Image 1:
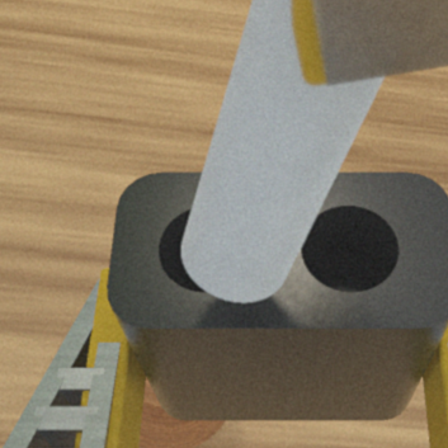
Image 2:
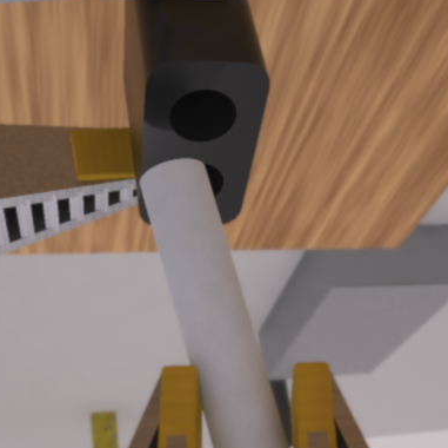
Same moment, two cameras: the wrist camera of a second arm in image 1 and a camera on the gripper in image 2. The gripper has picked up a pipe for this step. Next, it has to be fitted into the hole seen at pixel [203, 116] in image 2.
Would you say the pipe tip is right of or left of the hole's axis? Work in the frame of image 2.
Left
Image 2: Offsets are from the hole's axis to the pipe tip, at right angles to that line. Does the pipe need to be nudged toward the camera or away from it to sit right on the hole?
Toward it
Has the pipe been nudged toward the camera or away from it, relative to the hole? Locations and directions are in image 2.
Away from it
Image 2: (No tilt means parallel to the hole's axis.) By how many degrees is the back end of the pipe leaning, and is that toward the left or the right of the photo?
6°, toward the right.
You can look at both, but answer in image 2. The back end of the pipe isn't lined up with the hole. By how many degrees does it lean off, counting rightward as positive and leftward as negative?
+6°
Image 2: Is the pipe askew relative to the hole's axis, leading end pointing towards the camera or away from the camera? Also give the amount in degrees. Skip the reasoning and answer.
Towards, 18°
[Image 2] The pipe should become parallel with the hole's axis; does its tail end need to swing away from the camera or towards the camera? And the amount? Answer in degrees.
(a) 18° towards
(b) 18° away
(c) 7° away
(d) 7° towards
a
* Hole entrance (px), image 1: (207, 247)
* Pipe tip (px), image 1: (235, 256)
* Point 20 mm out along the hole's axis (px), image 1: (191, 160)
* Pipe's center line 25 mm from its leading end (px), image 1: (299, 91)
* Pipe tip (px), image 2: (172, 175)
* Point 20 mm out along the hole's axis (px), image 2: (218, 196)
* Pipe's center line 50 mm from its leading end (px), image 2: (248, 438)
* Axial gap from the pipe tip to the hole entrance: 10.8 mm
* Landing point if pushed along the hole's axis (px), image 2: (166, 134)
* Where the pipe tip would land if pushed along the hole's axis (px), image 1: (240, 295)
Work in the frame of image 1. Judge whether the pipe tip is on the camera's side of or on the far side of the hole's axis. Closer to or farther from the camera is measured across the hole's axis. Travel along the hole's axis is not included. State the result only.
Camera's side
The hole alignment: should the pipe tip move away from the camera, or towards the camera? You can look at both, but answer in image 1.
Away
